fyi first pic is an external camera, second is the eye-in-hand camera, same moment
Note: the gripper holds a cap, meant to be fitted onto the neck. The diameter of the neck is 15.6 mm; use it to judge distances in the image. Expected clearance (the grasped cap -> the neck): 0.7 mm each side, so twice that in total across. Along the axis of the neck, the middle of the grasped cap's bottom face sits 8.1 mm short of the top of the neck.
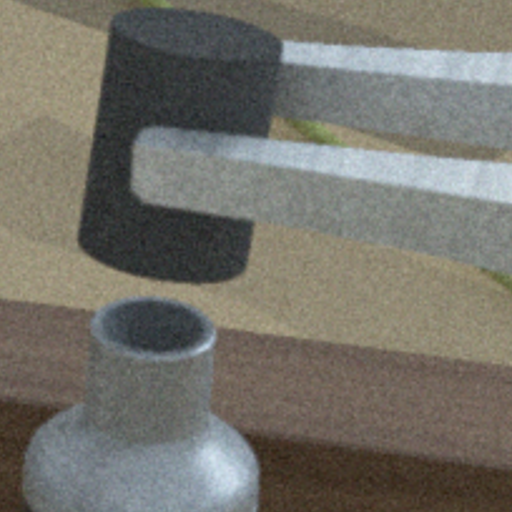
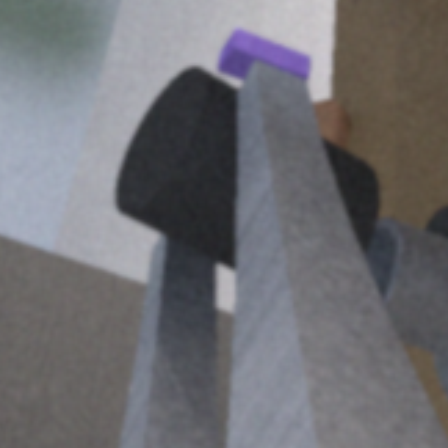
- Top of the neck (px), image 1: [153, 325]
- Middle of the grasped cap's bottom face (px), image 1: [162, 254]
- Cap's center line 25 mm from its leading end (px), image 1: [192, 62]
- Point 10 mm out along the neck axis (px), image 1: [158, 254]
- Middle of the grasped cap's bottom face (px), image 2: [331, 231]
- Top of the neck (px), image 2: [371, 270]
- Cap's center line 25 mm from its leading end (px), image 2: [182, 150]
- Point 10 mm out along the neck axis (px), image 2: [307, 248]
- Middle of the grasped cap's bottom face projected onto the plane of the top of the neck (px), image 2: [383, 249]
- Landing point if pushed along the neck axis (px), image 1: [157, 311]

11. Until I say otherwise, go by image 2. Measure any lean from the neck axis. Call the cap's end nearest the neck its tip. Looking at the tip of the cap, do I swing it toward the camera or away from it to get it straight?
Toward

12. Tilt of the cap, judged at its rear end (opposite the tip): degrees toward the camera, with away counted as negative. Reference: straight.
8°

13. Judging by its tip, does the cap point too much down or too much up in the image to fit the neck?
down

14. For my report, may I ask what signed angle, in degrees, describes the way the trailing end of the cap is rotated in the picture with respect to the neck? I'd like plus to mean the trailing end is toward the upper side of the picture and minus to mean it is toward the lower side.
+7°

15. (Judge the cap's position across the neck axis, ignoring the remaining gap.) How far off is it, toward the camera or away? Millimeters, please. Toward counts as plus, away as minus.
+1.8 mm

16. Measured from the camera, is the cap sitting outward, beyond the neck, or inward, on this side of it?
Inward

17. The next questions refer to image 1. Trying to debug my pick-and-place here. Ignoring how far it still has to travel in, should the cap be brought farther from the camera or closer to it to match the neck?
Closer

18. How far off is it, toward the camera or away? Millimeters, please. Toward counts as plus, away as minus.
-3.7 mm
